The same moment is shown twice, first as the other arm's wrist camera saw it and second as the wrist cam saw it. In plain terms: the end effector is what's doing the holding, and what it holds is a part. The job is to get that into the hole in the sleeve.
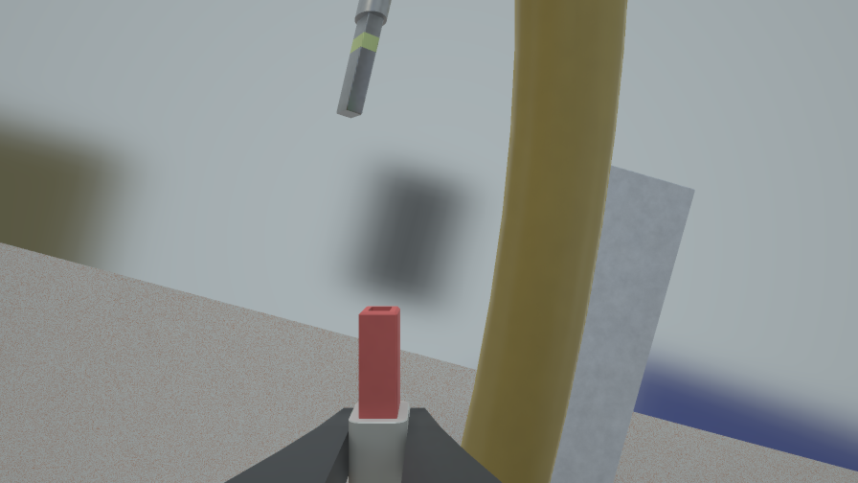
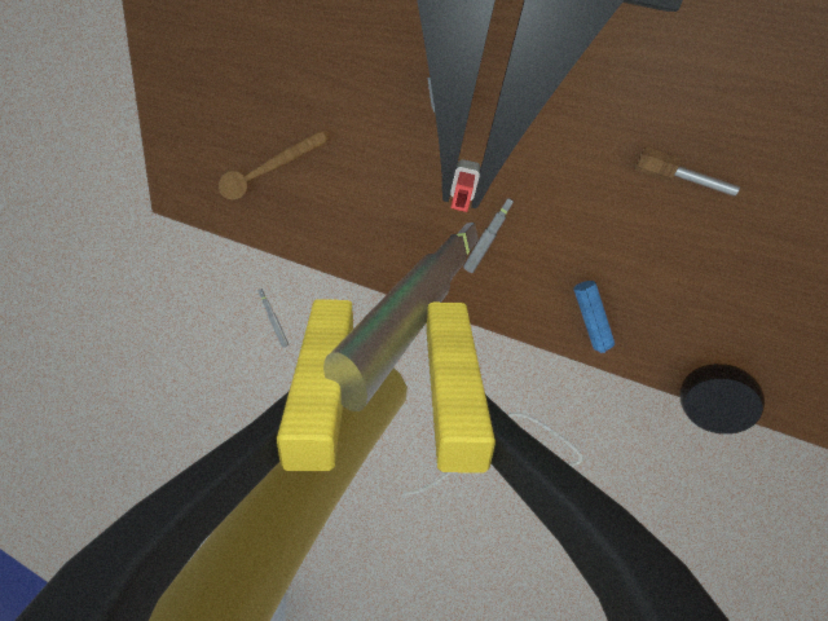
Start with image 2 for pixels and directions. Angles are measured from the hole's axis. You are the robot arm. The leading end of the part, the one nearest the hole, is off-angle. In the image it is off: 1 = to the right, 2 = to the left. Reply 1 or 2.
1
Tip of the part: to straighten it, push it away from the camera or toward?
Toward
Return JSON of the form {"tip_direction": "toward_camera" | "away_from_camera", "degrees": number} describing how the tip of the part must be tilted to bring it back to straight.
{"tip_direction": "toward_camera", "degrees": 2}
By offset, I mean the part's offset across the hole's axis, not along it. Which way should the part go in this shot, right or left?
It should go left.
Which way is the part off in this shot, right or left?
It's off to the right.
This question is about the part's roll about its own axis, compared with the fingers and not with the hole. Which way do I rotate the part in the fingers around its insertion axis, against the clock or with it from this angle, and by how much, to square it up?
With the clock, 18°
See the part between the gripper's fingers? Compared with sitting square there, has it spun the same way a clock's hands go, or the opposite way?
It has spun the opposite way to a clock's hands, by 18°.
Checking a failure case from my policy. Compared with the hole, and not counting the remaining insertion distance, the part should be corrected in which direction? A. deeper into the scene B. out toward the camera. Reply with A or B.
A
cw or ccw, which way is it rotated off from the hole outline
ccw
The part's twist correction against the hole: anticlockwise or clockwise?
The twist correction is clockwise.
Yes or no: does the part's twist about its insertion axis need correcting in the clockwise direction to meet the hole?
Yes
